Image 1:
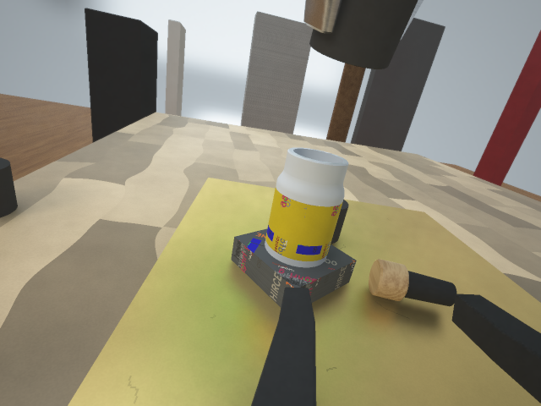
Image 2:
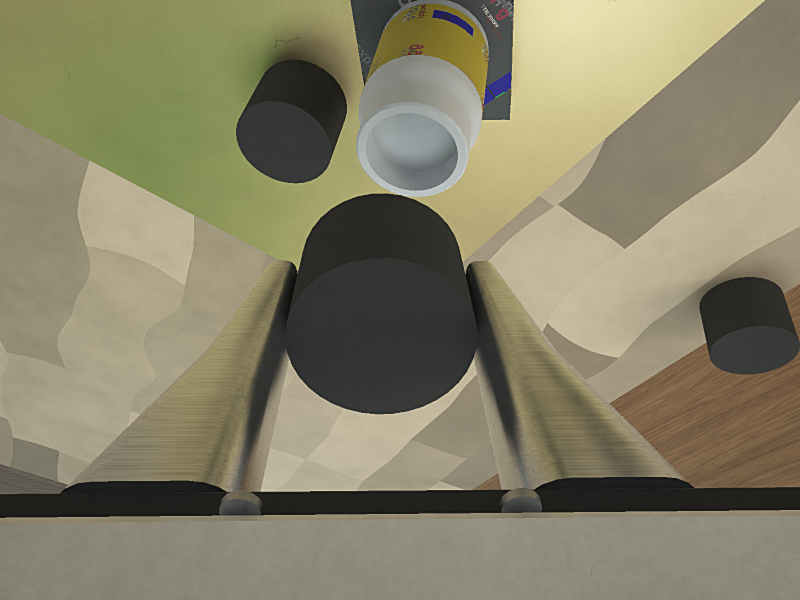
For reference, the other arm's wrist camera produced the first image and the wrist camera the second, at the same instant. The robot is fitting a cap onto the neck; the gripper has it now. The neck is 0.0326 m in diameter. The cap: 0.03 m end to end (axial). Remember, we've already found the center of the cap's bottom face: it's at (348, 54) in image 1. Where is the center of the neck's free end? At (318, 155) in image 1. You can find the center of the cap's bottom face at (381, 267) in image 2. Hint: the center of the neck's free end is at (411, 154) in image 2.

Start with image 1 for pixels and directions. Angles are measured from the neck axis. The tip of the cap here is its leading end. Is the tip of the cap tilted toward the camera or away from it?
away

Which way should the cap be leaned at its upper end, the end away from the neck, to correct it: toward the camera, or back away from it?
Back away from it

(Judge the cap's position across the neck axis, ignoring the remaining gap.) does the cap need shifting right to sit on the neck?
no

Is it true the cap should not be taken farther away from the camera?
No

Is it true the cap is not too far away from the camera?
Yes

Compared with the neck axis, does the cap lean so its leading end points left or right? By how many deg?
Left, 5.8 degrees

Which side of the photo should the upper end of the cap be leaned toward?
The left.
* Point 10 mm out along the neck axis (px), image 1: (322, 136)
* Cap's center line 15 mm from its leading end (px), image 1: (362, 15)
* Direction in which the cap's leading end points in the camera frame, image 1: [-0.20, 0.73, 0.66]
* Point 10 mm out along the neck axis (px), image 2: (406, 175)
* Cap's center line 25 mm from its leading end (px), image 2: (381, 328)
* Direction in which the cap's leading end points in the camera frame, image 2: [-0.02, -0.53, 0.85]
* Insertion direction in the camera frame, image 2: [0.15, -0.75, 0.64]
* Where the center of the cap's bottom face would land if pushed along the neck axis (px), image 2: (409, 144)
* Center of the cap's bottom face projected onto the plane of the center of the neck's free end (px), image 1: (322, 156)
